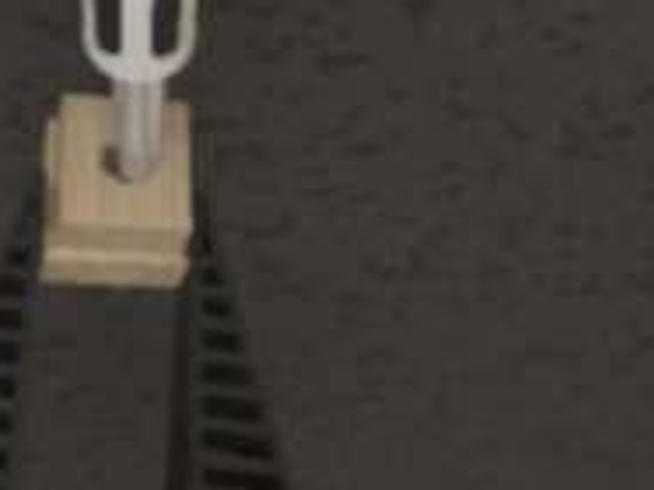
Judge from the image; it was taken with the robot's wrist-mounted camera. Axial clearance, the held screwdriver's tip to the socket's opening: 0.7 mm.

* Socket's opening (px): (125, 157)
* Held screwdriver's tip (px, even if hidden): (138, 162)
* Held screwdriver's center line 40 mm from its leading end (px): (139, 38)
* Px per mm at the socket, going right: 5.6
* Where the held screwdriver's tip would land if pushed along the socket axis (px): (138, 164)
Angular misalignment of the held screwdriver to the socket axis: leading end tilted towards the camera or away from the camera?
Away
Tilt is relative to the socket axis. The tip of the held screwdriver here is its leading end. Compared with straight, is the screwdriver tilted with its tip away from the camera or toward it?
It's tilted with its tip away from the camera.
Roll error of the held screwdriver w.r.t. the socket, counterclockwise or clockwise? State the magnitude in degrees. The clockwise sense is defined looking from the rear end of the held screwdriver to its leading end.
Counterclockwise, 19°
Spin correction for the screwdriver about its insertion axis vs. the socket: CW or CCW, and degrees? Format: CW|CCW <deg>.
CW 19
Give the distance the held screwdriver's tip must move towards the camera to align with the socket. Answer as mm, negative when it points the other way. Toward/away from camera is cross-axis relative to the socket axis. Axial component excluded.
-0.5
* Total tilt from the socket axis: 8°
